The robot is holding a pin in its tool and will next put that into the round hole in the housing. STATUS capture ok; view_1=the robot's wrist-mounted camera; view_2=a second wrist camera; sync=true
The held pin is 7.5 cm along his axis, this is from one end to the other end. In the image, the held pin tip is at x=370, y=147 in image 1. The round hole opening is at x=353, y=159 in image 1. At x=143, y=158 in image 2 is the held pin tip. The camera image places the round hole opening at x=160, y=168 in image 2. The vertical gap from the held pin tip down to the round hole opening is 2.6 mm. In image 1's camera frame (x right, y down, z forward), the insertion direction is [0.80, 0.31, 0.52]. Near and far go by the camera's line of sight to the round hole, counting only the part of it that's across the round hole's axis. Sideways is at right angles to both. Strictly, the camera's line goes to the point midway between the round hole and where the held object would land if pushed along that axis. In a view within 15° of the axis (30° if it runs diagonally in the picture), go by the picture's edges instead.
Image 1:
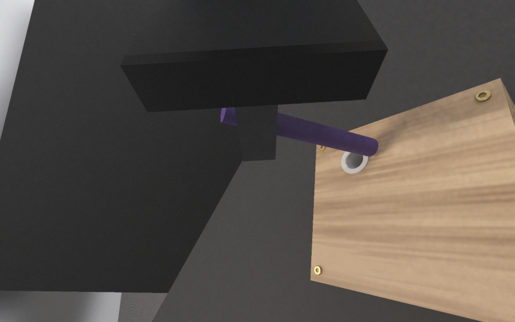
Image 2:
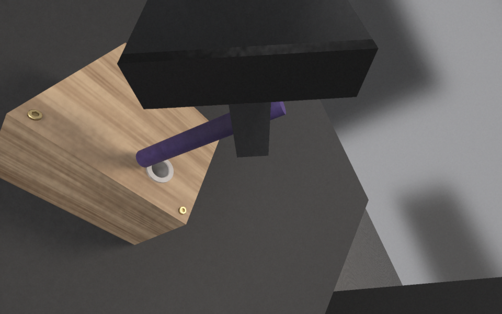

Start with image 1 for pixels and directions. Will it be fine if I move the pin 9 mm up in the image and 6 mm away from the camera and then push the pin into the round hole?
No. That move goes the wrong way. Swing the pin's rear end 12.7° up in the image and 7.3° towards the camera, pivoting on its tip. Shift the pin 9 mm down in the image and 6 mm away from the camera. Then guide it straight in.

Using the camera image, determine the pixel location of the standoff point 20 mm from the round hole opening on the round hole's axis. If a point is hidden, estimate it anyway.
x=330, y=146

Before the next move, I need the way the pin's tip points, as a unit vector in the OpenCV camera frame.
[0.92, 0.17, 0.35]

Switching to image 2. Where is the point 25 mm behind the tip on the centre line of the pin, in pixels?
x=182, y=143

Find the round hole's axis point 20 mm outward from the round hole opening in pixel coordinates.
x=182, y=153

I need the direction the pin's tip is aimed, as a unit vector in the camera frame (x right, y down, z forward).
[-0.89, 0.29, 0.35]

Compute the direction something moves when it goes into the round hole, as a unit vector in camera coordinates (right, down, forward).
[-0.75, 0.40, 0.53]

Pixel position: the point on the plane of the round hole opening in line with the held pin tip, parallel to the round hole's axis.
x=141, y=160

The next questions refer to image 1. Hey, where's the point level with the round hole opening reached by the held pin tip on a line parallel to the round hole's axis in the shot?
x=373, y=149

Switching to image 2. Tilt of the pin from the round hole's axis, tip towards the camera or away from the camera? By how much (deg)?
8.9° towards

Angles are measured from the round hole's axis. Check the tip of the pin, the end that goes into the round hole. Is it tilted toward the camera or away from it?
Toward the camera
